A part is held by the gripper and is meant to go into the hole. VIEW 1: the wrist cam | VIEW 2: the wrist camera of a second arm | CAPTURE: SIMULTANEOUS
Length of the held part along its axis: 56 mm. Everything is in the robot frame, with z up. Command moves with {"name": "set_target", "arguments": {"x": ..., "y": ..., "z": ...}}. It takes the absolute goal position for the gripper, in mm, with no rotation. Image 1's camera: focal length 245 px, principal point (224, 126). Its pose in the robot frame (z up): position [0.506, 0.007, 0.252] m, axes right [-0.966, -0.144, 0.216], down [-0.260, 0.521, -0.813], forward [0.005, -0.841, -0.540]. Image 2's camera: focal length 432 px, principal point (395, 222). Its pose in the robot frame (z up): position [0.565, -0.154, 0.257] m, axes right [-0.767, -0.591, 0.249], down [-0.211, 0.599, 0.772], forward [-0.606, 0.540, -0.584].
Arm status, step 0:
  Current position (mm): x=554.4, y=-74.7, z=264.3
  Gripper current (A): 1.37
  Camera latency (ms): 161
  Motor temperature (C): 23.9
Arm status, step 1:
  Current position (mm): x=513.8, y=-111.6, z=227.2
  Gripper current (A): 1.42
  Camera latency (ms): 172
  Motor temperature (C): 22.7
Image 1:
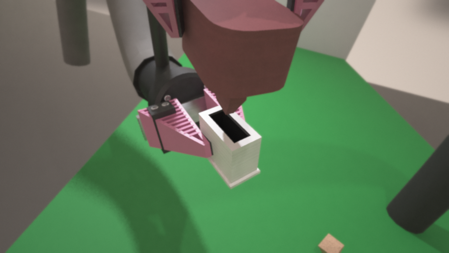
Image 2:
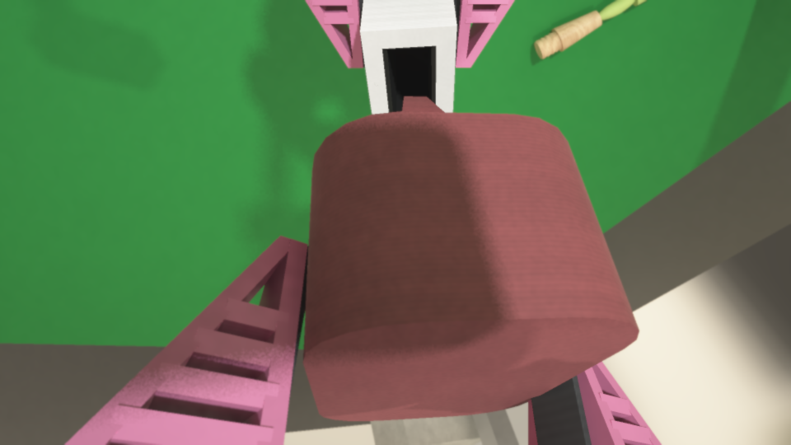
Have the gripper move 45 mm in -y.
{"name": "set_target", "arguments": {"x": 513.8, "y": -156.6, "z": 227.2}}
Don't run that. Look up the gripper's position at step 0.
x=554.4, y=-74.7, z=264.3
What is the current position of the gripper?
x=513.8, y=-111.6, z=227.2
